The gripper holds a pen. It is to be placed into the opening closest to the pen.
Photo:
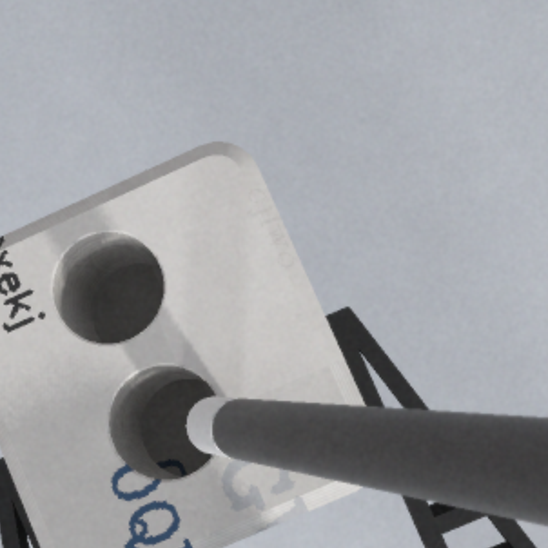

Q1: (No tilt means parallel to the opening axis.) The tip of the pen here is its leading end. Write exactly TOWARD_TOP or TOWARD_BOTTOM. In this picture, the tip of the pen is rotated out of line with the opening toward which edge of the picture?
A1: TOWARD_TOP

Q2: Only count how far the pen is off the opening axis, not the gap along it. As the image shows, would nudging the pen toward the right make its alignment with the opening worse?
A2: Yes

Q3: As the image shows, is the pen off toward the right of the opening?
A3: Yes

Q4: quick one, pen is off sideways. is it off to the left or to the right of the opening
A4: to the right

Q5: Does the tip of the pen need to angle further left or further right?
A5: Further right

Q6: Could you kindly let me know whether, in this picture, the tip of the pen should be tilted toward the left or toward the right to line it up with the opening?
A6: The tip should be tilted toward the right.

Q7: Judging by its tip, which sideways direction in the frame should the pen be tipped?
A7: Right
